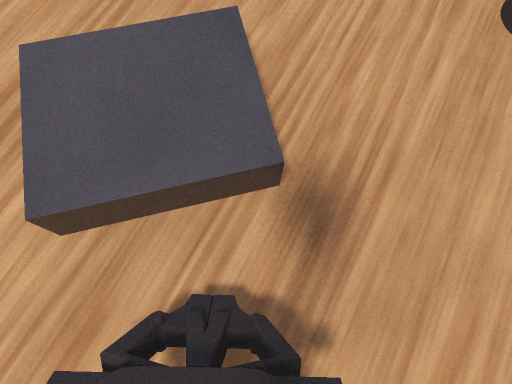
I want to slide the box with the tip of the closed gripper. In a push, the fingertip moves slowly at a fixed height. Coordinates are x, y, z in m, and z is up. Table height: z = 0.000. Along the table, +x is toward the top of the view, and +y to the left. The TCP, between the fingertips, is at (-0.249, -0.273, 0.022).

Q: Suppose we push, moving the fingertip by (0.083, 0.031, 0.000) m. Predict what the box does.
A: It slides along with almost no turn.

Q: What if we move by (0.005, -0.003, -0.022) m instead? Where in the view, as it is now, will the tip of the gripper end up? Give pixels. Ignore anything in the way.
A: (222, 294)
